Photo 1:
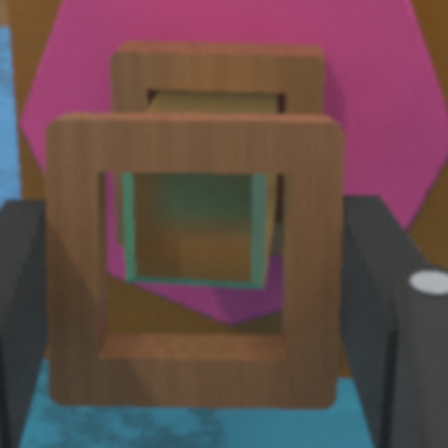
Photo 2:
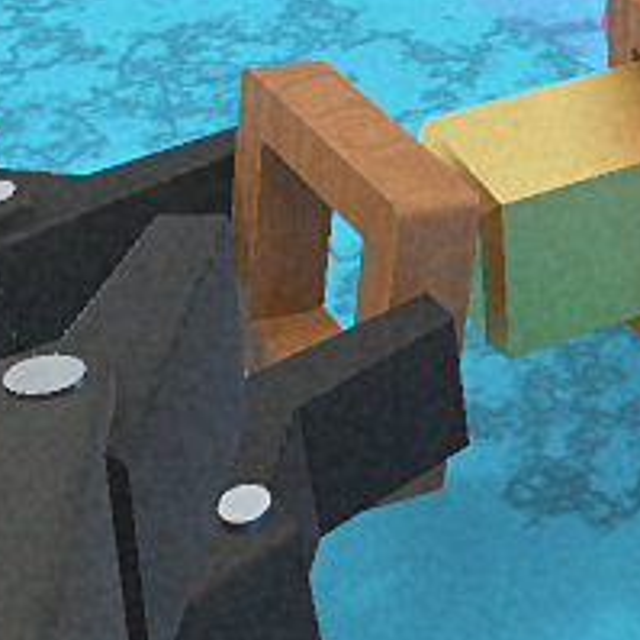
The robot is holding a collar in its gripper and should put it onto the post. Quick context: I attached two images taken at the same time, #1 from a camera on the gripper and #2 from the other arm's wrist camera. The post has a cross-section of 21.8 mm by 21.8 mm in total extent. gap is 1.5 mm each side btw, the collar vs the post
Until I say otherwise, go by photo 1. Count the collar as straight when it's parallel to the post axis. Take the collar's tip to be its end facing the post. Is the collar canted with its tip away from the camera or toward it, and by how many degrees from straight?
Tip away from the camera, 12°

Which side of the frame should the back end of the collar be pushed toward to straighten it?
Left

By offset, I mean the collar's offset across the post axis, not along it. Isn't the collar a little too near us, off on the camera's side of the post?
Yes

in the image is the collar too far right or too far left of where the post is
too far right
